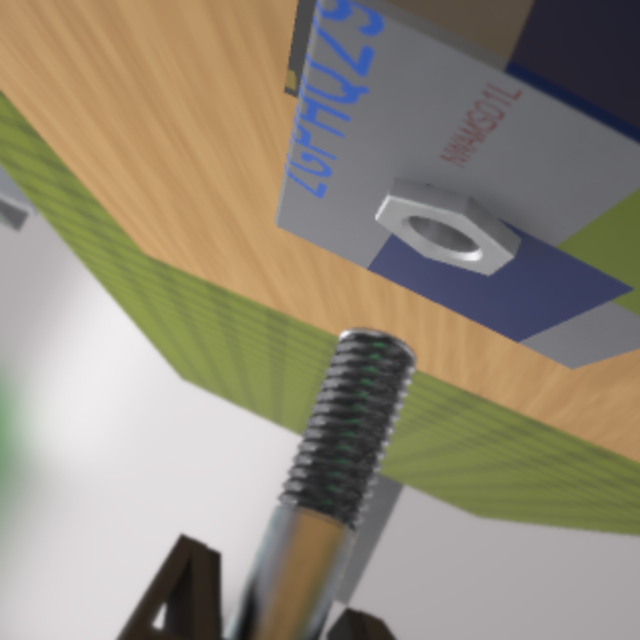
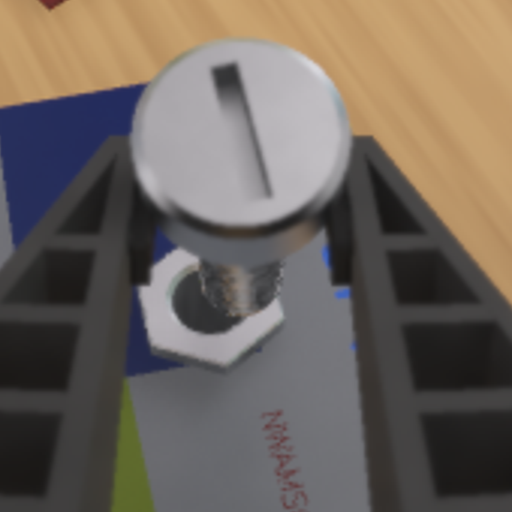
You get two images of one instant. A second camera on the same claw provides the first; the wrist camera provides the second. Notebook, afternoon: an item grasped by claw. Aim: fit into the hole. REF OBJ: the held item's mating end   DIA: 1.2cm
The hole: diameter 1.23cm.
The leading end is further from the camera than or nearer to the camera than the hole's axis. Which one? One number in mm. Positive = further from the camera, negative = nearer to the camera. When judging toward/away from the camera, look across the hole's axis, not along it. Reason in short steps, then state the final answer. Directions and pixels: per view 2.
View 2: leading end at (241, 278), hole at (209, 297)
View 1: leading end at (379, 347), hole at (441, 238)
Let g be the gap along the axis, d the offset away from view 2's camera, and s the offset to the right in view 2
s ≈ 4.9 mm
In view 2 it looks 2.6 mm out along the axis: 0.48 g + 0.88 d - 0.02 s = 2.6
In view 1 it looks 17.6 mm out along the axis: 0.94 g + 0.32 d - 0.1 s = 17.6
Solving: g = 22.4 mm, d = -9.1 mm
Answer: -9.1
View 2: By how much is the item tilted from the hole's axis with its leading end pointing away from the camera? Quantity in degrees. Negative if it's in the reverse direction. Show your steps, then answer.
Leading end at (241, 278)
50 mm back along its center line: (241, 155)
If it were straight, that would be at (241, 58)
The difference has a component of 88.6 px nearer to the camera
At about 7.2 px/mm, that's 88.6 / 7.2 = 12.3 mm
Its tail end leans asin(12.3 / 50) = 14° that way, so its leading end points further from the camera
Answer: 14
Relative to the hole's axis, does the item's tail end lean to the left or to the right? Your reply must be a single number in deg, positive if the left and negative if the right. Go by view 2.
0
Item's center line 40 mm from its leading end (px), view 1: (280, 614)
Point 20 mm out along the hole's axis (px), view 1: (391, 351)
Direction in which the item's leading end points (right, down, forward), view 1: [0.35, -0.83, 0.44]
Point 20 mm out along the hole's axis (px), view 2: (206, 233)
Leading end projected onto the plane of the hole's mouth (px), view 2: (241, 347)
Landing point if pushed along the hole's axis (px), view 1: (439, 213)
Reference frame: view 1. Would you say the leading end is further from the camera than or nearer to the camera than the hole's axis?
Nearer
